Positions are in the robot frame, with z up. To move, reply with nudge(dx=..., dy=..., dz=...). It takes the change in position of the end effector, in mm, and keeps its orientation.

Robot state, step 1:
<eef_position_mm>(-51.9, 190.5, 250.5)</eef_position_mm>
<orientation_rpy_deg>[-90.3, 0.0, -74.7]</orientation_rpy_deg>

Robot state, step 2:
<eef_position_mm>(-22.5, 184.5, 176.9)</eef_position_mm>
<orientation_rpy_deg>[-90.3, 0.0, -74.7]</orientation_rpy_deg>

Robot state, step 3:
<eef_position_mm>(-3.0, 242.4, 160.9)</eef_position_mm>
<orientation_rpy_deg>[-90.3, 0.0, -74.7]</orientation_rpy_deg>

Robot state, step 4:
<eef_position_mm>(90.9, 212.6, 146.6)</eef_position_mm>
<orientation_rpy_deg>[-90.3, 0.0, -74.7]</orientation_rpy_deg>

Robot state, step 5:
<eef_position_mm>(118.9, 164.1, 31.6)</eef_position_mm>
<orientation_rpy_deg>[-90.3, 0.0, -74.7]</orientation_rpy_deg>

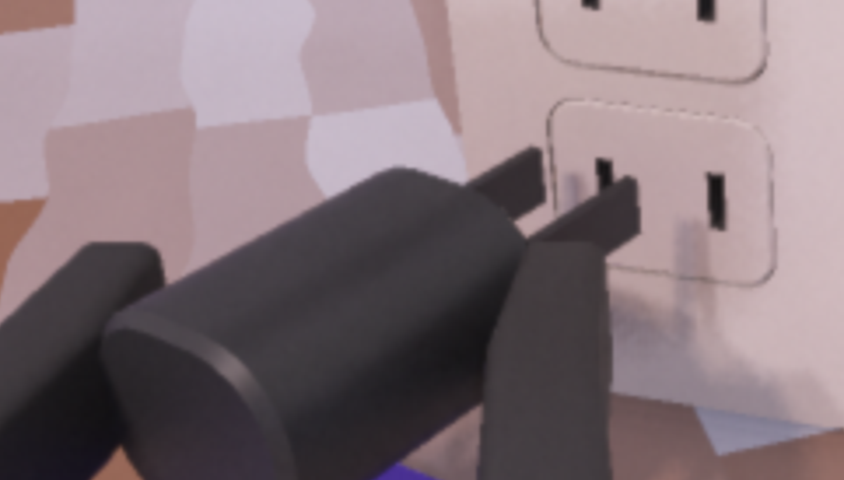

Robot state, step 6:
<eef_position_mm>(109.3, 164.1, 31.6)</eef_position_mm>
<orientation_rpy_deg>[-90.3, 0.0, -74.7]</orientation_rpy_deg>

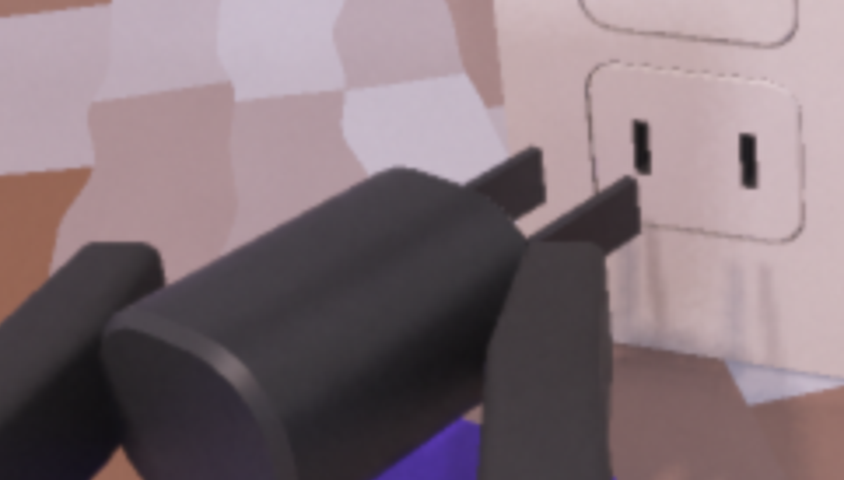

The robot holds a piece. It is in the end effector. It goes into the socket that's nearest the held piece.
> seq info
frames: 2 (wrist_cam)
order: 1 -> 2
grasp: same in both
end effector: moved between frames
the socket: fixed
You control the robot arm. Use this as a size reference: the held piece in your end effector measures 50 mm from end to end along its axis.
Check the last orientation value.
[-90.3, 0.0, -74.7]
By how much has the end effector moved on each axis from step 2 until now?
(131.8, -20.4, -145.3)
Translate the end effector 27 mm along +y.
nudge(dx=0.0, dy=27.0, dz=0.0)
